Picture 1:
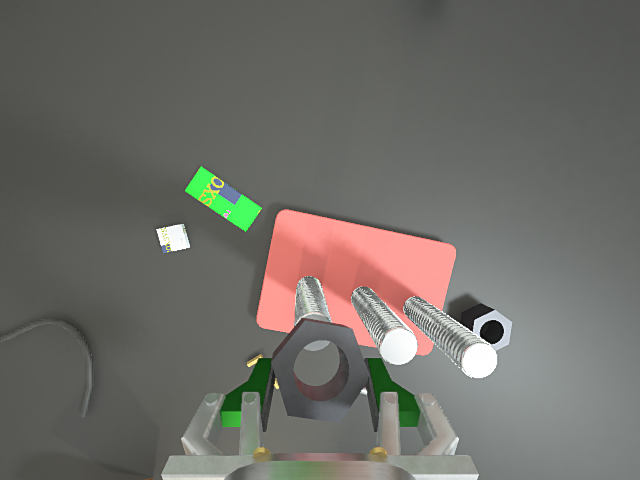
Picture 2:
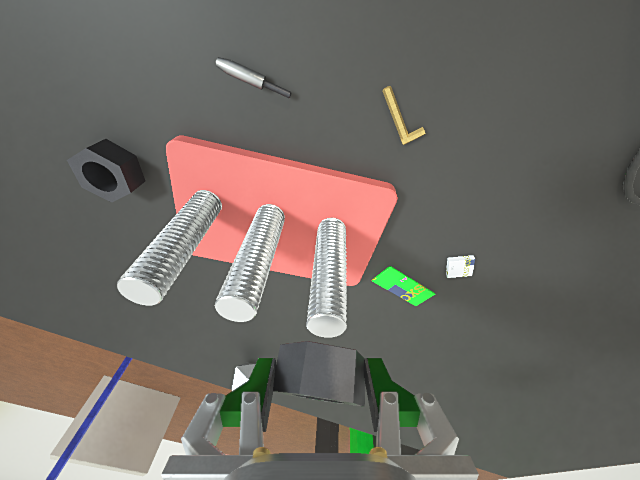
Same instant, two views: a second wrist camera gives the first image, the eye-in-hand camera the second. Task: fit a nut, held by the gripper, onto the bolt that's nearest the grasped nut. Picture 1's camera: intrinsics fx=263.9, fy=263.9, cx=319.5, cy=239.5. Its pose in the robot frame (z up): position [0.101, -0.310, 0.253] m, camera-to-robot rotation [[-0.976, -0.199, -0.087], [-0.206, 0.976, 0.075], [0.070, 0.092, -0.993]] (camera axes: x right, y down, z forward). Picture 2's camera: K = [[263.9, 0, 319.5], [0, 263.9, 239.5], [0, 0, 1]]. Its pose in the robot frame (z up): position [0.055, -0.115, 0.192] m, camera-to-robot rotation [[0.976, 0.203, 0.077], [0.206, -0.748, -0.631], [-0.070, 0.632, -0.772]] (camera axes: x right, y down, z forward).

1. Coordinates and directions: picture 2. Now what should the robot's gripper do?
Tilt the nut's rear end 3.6 degrees to the right and 17.7 degrees toward the viewer, pivoting on its leading end. Shift the nut 6.2 mm away from the viewer. Then slide it straight on.
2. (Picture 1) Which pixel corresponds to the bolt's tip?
(313, 332)
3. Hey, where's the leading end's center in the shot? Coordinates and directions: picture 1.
(316, 359)
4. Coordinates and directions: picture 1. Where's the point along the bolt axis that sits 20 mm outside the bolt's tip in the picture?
(315, 349)
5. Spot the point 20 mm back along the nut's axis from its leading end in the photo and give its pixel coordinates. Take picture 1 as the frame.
(321, 369)
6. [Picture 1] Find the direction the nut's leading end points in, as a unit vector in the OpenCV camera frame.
[-0.14, 0.21, 0.97]
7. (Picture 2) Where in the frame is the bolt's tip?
(326, 327)
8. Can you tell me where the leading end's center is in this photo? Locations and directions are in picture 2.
(323, 352)
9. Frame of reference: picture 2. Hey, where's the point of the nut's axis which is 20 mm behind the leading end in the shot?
(318, 397)
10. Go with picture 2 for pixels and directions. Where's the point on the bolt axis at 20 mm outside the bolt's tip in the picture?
(324, 361)
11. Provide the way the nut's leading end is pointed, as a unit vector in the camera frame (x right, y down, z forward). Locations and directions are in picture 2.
[0.14, -0.83, 0.54]
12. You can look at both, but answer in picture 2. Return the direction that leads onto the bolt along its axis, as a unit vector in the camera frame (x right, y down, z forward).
[0.07, -0.63, 0.77]
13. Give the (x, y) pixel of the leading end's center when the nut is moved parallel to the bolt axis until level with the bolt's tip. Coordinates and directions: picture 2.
(325, 320)
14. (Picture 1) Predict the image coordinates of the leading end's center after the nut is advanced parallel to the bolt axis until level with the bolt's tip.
(314, 342)
